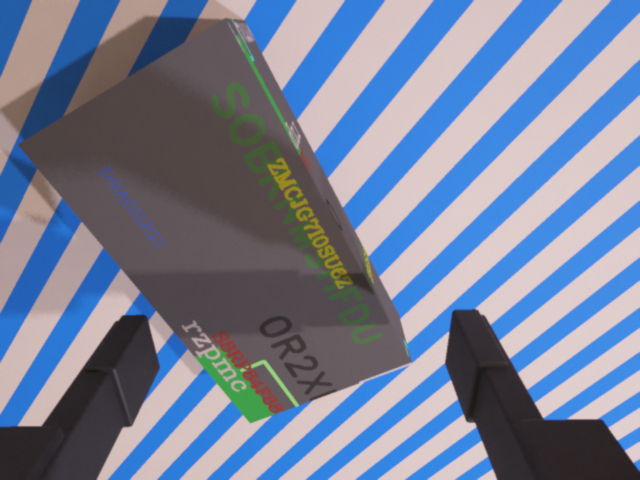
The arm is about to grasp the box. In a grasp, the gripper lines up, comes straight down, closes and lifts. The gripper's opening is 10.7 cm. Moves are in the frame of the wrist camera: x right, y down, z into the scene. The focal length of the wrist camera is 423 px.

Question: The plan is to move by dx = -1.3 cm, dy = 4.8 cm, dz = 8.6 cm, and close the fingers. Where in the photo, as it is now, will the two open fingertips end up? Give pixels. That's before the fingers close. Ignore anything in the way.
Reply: [190, 390] and [378, 387]

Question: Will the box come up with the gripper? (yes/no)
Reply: no

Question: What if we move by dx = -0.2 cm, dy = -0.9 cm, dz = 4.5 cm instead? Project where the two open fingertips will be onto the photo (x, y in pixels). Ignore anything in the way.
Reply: [188, 301] and [415, 297]

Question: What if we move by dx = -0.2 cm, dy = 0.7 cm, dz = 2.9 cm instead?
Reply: [176, 343] and [424, 339]

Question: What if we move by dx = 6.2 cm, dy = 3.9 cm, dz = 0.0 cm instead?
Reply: [324, 448] and [619, 444]

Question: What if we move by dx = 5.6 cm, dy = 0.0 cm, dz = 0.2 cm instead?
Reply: [307, 341] and [598, 336]
